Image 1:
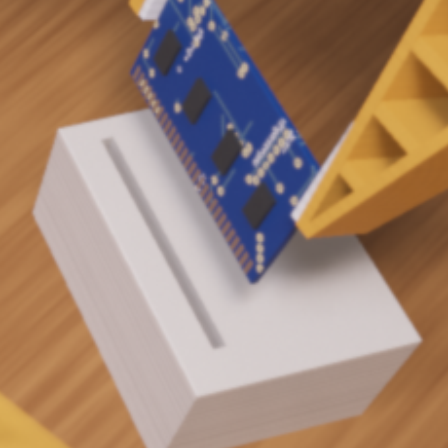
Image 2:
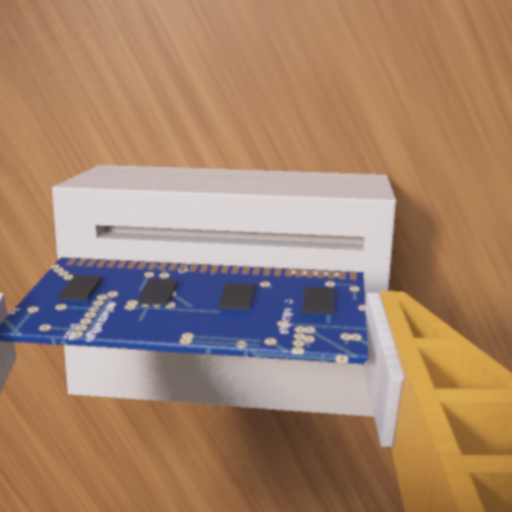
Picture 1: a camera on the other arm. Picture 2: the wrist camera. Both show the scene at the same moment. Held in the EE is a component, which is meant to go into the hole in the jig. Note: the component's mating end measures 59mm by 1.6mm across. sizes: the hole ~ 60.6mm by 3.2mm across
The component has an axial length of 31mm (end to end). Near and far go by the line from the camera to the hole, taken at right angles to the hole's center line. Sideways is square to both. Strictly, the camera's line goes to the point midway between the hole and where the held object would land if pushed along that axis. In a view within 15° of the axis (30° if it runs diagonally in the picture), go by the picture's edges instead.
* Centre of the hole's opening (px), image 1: (160, 237)
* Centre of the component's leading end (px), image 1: (190, 173)
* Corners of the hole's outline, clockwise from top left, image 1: (100, 139), (113, 136), (226, 346), (213, 349)
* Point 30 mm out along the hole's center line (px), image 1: (199, 152)
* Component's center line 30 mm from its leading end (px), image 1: (252, 71)
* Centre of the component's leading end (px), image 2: (208, 267)
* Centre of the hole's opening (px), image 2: (226, 237)
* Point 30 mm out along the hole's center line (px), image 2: (202, 277)
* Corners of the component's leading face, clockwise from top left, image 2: (65, 256), (358, 270), (358, 278), (66, 263)
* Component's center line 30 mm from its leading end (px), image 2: (175, 346)
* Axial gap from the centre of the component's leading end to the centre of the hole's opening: 23 mm
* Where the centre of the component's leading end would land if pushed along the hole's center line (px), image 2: (226, 237)
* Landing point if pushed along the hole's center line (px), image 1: (160, 237)
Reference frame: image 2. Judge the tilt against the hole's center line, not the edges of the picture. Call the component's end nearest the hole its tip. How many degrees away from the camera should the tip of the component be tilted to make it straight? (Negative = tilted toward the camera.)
6°
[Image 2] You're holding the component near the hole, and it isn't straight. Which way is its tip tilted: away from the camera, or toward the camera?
toward
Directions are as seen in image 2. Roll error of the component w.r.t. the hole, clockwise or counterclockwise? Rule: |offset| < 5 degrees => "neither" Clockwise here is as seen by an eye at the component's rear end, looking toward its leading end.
neither
